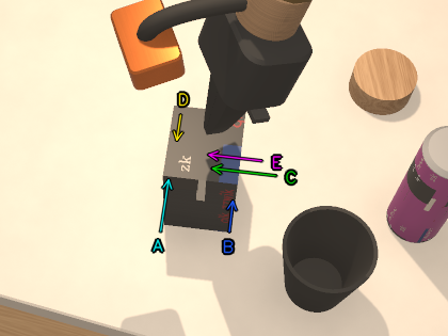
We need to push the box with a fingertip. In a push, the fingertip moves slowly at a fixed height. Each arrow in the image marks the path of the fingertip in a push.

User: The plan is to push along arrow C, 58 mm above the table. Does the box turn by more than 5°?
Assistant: No
